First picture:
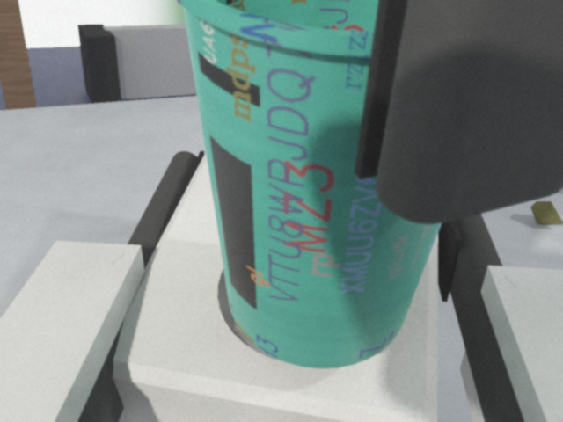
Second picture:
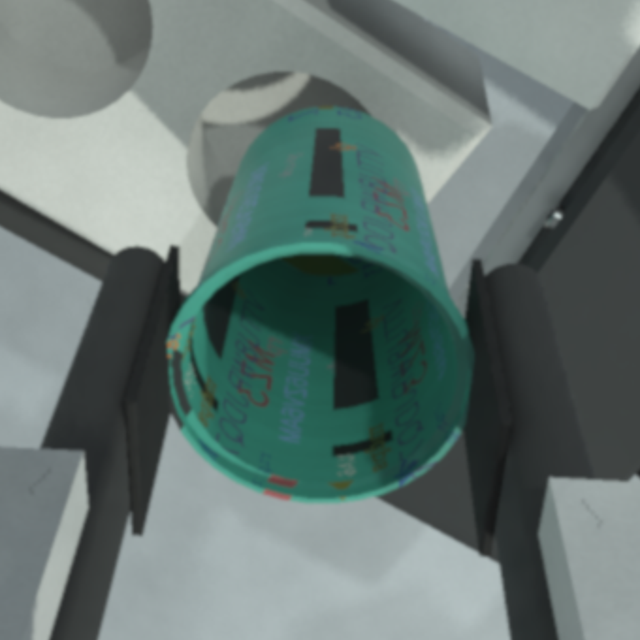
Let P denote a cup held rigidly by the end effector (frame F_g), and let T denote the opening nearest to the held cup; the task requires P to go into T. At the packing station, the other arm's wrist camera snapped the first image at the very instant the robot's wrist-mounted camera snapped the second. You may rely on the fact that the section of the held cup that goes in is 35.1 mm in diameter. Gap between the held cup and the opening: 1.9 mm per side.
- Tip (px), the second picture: (327, 195)
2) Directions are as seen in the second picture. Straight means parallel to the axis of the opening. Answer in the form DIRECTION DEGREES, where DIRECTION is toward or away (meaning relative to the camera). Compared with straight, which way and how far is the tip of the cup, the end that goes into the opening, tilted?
away 3
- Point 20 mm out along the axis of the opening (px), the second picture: (278, 216)
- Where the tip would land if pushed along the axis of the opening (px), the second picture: (329, 174)
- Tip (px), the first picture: (317, 289)
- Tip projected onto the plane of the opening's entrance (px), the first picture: (316, 316)
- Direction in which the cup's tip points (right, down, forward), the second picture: [0.07, -0.54, 0.84]
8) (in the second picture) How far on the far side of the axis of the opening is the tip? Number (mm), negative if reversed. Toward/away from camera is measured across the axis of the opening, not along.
0.6
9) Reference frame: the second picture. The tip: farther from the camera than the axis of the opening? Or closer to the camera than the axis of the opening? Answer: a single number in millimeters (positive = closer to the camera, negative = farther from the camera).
-0.6
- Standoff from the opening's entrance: 8.8 mm
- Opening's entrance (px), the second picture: (286, 167)
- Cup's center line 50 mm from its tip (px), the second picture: (320, 335)
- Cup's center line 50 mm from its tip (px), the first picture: (341, 54)
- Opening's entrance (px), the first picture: (306, 285)
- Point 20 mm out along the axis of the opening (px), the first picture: (307, 219)
